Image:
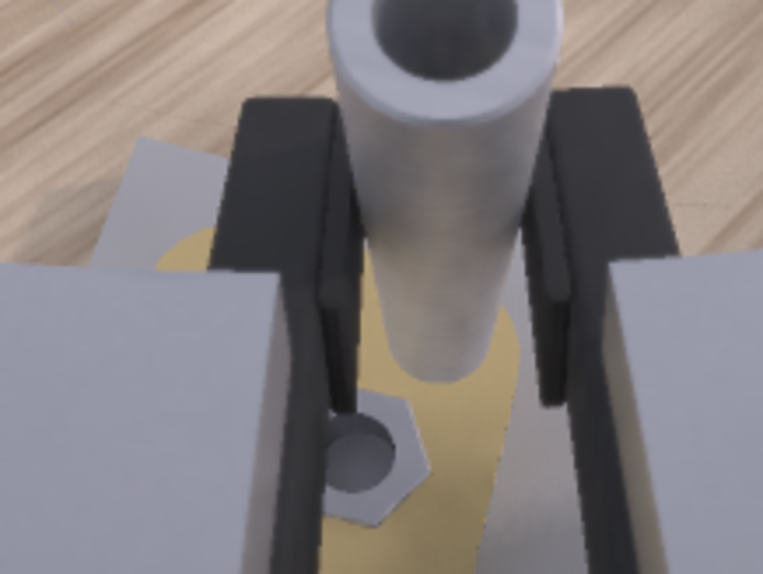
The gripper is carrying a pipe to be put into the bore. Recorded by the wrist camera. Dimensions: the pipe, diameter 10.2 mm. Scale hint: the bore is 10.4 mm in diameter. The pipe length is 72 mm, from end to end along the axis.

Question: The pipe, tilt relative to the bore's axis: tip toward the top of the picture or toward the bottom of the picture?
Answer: Up
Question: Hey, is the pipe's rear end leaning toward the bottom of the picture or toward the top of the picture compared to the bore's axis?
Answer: Down
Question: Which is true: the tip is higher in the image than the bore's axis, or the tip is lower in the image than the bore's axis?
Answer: Higher
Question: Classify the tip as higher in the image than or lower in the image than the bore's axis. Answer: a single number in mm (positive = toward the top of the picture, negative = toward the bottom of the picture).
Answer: 6.1
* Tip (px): (439, 334)
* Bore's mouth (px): (352, 452)
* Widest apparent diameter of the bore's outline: 86 px
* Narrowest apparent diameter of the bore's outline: 80 px
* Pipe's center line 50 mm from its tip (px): (442, 177)
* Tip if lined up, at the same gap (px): (325, 392)
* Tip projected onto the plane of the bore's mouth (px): (442, 406)
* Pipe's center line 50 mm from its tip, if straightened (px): (428, 106)
